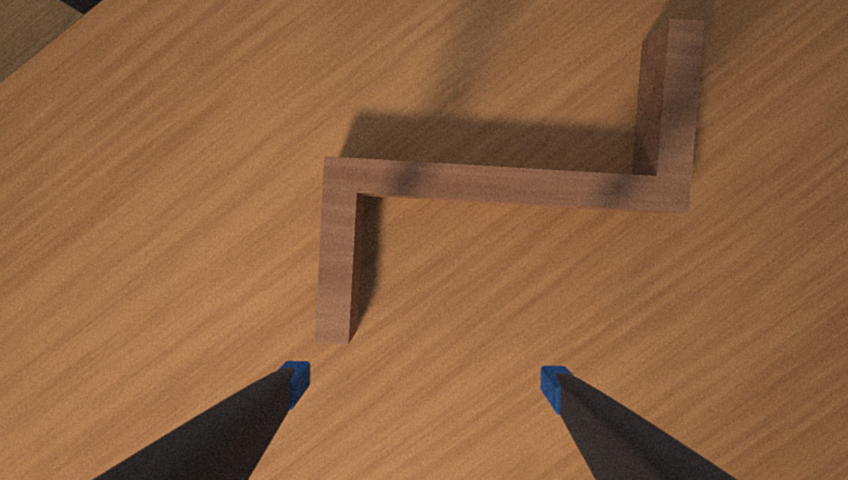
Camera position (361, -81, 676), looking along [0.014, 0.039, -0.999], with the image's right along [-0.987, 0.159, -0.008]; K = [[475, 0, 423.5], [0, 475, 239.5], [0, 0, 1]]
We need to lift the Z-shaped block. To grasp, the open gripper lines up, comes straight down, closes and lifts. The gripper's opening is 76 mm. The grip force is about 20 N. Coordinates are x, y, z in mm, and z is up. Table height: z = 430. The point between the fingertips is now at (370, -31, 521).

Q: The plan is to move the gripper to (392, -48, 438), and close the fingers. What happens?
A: It's held firmly, and lifts cleanly.

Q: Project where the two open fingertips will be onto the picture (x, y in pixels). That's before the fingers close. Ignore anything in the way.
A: (301, 294) and (452, 296)

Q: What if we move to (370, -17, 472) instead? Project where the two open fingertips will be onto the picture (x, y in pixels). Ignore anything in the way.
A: (343, 368) and (518, 371)

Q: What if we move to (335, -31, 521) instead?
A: (412, 357) and (643, 362)

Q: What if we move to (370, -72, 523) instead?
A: (286, 249) and (521, 253)

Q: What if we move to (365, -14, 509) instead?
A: (339, 405) and (553, 409)

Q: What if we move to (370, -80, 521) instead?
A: (285, 227) and (517, 231)

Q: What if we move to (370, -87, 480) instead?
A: (312, 209) and (496, 212)

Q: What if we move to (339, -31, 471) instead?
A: (408, 326) and (583, 329)
